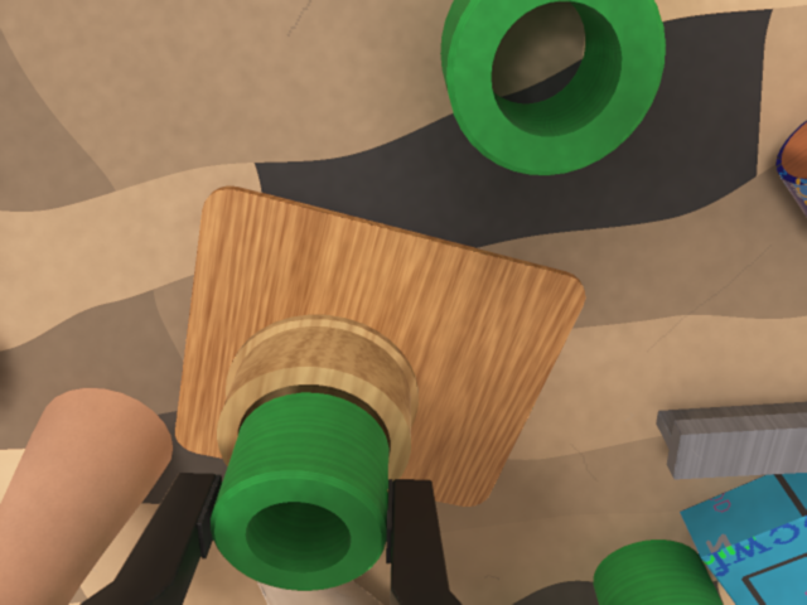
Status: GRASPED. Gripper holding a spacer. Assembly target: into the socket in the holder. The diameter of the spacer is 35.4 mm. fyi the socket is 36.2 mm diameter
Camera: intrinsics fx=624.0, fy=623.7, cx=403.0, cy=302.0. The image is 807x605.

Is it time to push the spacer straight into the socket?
Yes. It's lined up and straight, so push it straight in.
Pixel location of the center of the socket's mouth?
(314, 444)
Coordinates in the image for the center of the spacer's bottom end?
(313, 452)
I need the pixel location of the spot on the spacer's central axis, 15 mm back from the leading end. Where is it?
(304, 502)
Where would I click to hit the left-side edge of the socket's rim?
(237, 432)
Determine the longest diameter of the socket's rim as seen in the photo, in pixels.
154
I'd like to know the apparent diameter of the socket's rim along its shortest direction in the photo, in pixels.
113
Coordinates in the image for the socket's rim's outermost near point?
(325, 385)
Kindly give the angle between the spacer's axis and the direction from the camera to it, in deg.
44
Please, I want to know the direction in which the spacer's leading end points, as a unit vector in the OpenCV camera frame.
[0.00, -0.50, 0.86]
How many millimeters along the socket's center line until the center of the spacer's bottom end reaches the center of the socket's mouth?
2.2 mm
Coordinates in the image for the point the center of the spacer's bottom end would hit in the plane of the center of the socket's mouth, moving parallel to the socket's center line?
(314, 446)
